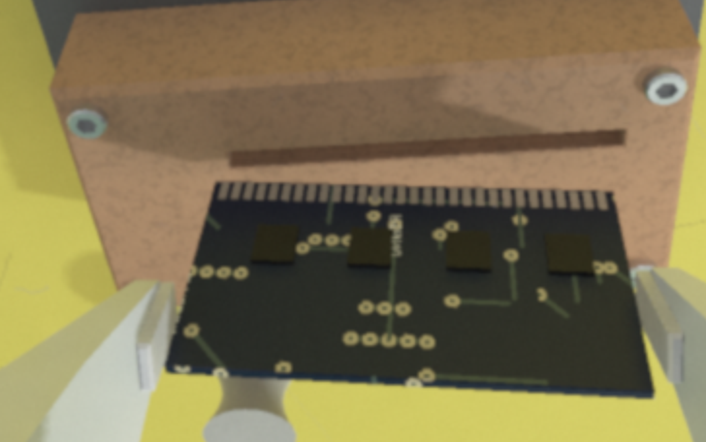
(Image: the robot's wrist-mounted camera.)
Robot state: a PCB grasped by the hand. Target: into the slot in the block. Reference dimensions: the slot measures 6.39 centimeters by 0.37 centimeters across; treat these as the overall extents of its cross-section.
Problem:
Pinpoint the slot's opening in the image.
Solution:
(423, 149)

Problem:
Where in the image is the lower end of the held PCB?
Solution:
(408, 188)

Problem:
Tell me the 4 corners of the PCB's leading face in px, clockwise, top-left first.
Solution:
(221, 180), (606, 189), (605, 197), (223, 187)

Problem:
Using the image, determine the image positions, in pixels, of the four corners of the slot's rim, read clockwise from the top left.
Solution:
(226, 153), (626, 130), (624, 146), (229, 168)

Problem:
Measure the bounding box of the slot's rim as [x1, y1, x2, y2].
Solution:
[226, 130, 626, 168]

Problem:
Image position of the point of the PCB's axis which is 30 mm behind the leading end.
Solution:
(402, 355)

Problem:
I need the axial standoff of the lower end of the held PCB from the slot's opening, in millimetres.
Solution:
6.8 mm

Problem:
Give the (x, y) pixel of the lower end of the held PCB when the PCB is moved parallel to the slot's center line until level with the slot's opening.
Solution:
(406, 156)

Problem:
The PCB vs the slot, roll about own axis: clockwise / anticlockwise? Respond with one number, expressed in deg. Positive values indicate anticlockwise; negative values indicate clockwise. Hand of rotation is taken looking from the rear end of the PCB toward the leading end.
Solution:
-1

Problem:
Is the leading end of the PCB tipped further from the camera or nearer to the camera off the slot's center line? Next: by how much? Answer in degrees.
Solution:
Further, 3°

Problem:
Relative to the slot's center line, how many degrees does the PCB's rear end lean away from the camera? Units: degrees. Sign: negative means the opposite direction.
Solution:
-3

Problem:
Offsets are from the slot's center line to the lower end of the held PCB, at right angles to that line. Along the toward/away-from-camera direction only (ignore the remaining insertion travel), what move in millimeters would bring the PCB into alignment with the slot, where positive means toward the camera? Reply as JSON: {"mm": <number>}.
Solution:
{"mm": 1.3}

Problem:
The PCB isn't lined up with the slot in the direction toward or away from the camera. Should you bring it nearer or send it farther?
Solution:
Nearer

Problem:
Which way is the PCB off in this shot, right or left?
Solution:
It's off to the left.

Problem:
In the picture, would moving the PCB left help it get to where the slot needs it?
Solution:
No

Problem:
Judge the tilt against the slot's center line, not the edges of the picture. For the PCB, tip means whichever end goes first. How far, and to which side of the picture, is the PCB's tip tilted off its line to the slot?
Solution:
5° to the right
